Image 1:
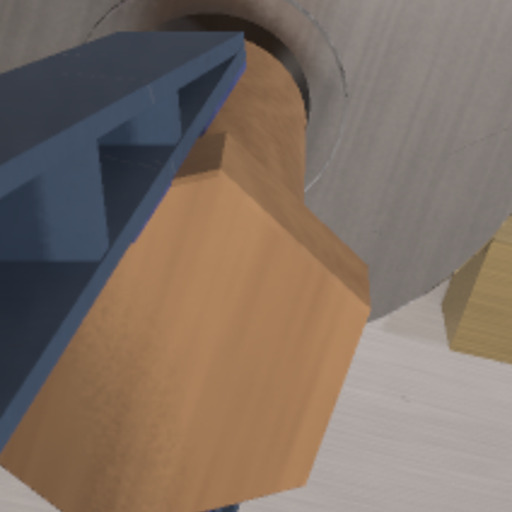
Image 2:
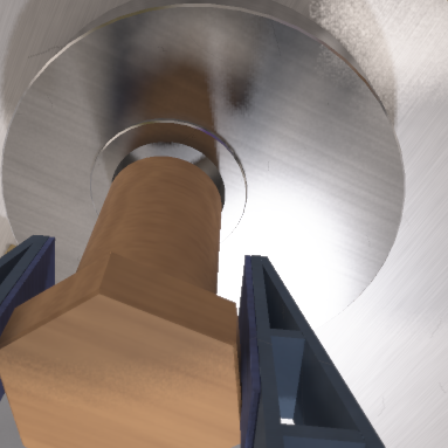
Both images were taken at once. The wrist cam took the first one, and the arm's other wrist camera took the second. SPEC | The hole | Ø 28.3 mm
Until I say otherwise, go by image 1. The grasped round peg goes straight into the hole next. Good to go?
Yes. It's lined up and straight, so guide it straight in.
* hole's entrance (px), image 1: [210, 106]
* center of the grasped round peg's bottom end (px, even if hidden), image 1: [208, 119]
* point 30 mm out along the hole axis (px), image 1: [190, 203]
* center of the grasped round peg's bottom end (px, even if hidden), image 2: [165, 203]
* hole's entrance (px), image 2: [168, 194]
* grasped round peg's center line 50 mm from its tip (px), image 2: [130, 358]
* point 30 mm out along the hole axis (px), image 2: [151, 268]
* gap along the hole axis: 4 mm
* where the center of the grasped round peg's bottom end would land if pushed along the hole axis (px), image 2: [167, 194]
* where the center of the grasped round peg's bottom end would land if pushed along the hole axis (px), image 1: [210, 107]
